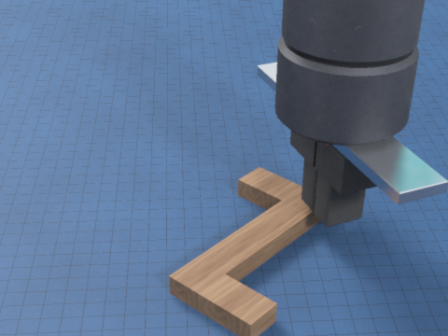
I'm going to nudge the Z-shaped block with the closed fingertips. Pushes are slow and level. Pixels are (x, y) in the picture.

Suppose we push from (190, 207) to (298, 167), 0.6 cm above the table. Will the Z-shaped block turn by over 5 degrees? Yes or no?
Yes
